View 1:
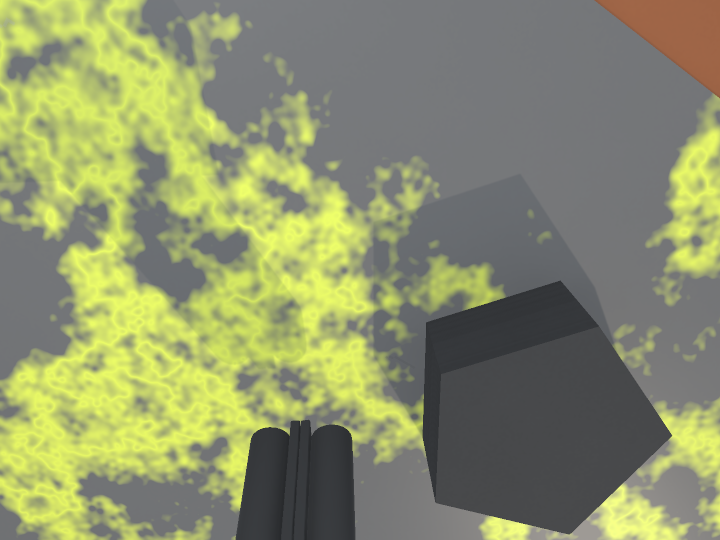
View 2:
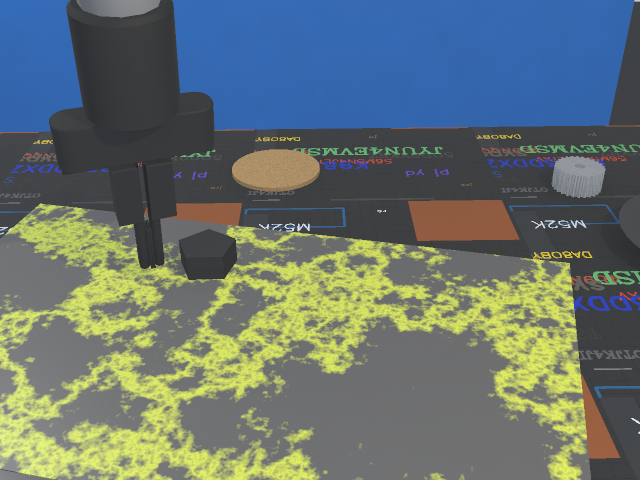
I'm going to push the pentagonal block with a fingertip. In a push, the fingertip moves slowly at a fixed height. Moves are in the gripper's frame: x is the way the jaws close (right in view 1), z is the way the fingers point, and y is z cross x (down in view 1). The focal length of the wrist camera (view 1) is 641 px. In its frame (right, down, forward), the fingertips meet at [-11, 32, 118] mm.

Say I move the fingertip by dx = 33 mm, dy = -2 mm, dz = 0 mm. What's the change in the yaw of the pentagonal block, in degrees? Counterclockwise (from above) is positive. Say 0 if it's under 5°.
0

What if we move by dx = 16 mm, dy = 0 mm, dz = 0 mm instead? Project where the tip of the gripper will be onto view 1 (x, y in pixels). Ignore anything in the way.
[387, 441]

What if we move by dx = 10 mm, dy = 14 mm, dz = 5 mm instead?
[357, 473]
